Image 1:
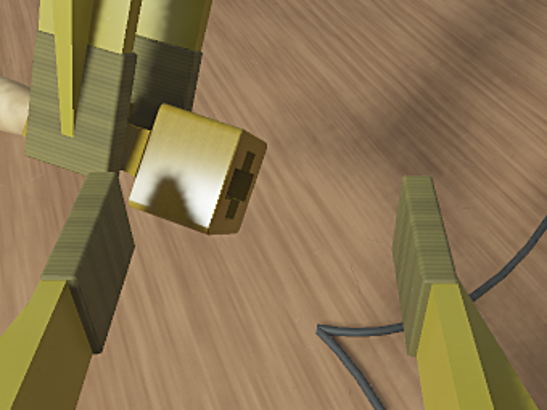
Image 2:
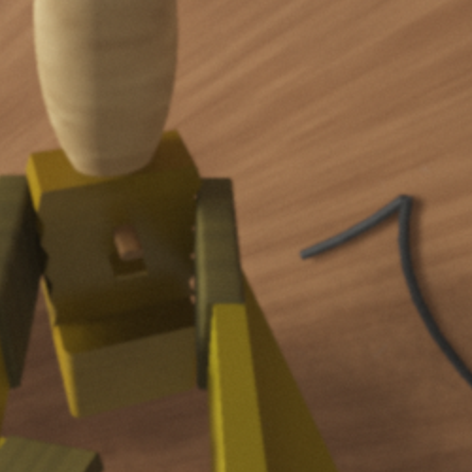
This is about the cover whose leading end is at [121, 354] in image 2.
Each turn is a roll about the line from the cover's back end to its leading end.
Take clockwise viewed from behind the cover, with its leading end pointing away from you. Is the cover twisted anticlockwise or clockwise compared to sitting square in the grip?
Anticlockwise

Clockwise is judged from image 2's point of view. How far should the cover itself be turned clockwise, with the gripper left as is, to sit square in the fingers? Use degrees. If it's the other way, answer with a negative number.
17

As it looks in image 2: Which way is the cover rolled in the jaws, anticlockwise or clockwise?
Anticlockwise

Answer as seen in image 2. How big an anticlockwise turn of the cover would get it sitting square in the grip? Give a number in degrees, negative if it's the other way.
-17
